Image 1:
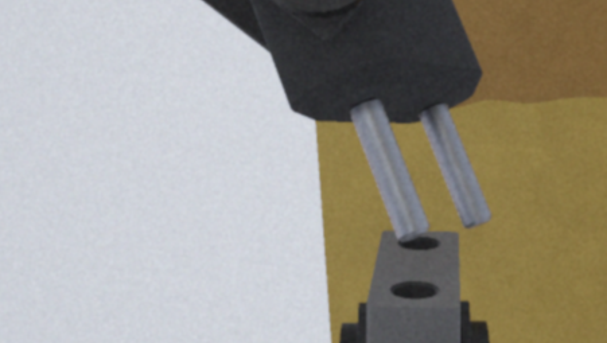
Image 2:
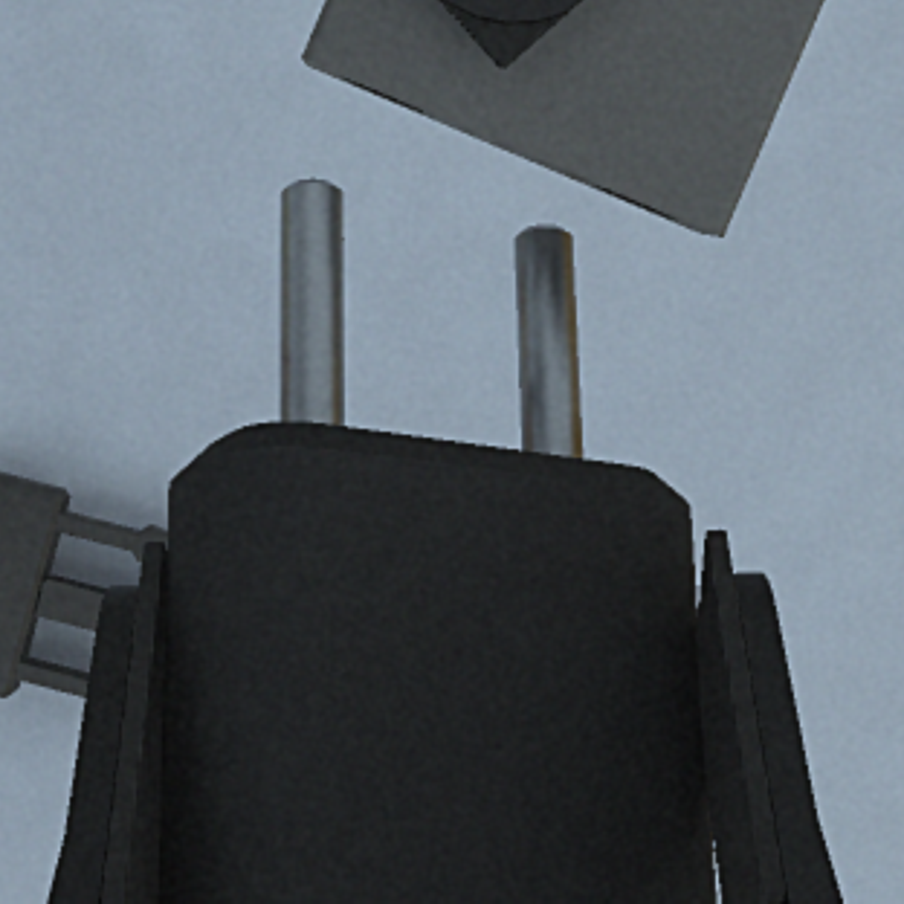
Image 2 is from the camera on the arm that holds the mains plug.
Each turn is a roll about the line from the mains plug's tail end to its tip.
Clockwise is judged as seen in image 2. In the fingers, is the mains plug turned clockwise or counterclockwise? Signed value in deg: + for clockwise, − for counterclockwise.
30
